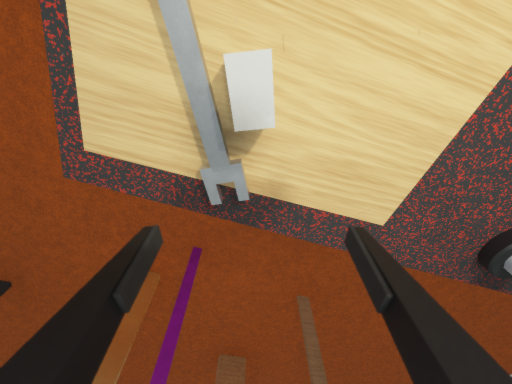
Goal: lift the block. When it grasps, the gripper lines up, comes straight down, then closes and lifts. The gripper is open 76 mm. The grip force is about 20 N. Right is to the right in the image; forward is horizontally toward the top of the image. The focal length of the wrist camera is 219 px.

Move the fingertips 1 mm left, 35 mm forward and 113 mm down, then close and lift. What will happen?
The fingers miss it, and close on air.
